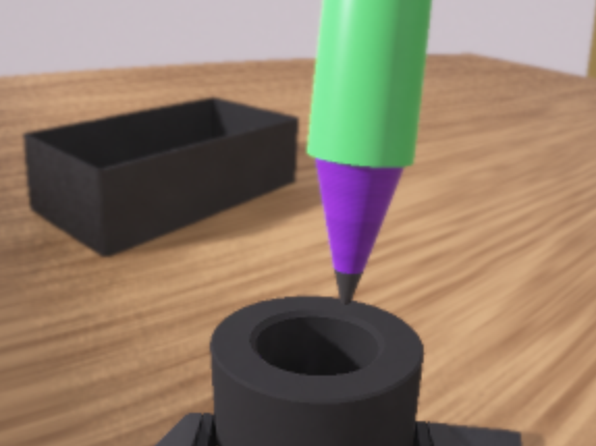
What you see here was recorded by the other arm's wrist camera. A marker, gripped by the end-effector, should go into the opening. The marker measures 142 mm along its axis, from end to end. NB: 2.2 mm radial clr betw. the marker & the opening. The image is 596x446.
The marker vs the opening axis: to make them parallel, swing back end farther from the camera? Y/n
No

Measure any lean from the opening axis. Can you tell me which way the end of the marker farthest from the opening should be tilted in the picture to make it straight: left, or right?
Left

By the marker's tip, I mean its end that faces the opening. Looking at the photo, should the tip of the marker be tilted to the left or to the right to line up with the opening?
To the right.

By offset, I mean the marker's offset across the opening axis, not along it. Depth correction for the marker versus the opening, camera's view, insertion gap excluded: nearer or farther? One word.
farther

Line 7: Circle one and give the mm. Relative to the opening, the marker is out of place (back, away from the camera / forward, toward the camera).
Forward, toward the camera, 4.3 mm
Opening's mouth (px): [317, 339]
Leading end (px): [345, 302]
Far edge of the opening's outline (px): [319, 312]
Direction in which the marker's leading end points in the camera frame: [-0.11, 0.99, 0.07]
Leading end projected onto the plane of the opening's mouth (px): [342, 355]
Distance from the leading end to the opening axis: 5.6 mm
